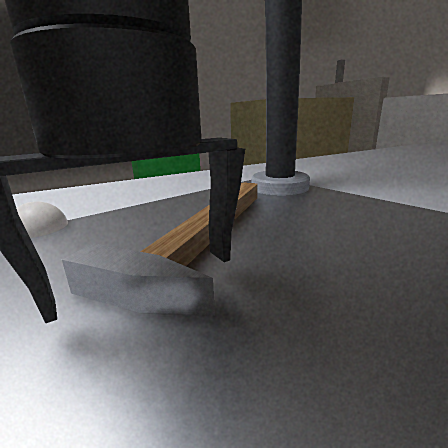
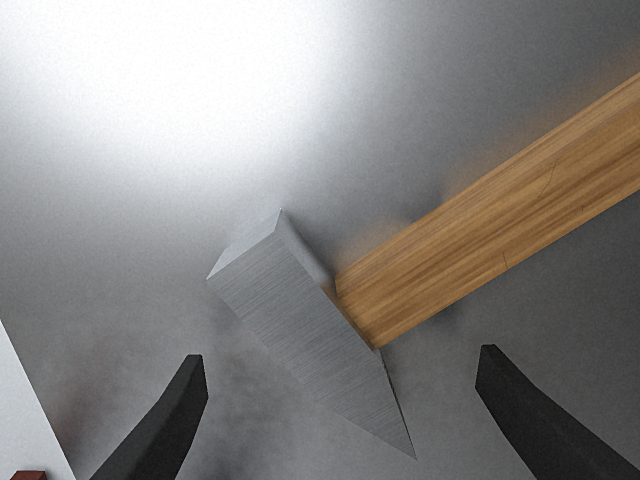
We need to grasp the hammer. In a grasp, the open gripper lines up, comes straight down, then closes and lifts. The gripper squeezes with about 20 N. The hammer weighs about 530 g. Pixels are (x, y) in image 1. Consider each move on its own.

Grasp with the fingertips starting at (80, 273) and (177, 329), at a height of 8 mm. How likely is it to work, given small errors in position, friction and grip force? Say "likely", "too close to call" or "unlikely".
unlikely

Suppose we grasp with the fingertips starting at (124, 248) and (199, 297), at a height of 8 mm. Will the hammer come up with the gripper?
No.

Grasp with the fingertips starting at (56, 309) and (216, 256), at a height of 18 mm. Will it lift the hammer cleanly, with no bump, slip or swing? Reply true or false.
true

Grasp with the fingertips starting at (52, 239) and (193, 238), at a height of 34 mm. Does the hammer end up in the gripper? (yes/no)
no

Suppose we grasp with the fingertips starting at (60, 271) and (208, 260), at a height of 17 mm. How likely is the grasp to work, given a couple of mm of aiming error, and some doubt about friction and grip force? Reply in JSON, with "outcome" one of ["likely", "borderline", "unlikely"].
{"outcome": "likely"}
